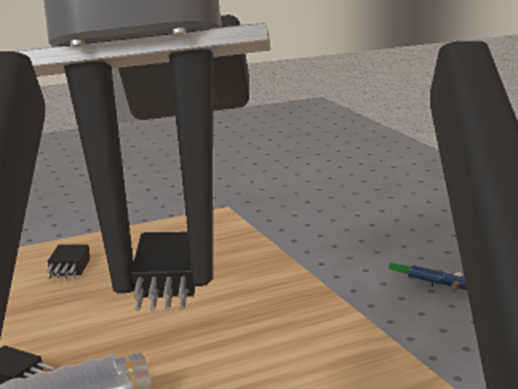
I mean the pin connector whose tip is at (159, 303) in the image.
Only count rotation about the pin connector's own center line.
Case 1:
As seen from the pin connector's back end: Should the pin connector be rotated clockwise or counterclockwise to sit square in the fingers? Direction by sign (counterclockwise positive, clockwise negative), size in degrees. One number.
-5
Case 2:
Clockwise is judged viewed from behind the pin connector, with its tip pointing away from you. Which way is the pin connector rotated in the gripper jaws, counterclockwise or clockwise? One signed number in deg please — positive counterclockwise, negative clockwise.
5
